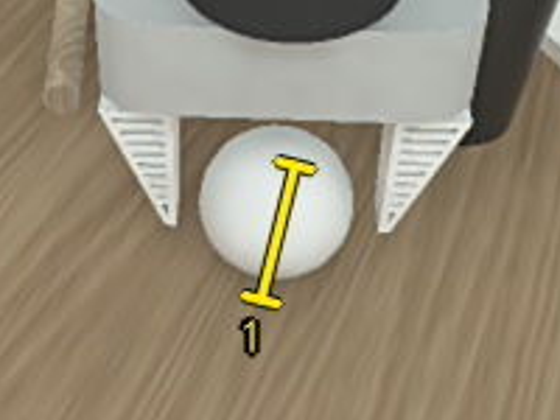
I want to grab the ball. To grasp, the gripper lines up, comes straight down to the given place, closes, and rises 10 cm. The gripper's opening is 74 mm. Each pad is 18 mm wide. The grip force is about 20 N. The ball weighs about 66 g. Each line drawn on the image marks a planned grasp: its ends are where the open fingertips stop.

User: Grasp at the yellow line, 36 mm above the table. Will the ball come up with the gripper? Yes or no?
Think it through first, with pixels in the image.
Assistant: Open fingertips: [261, 299] and [295, 165]
Way in: a finger hits the ball at [287, 128].
Answer: No
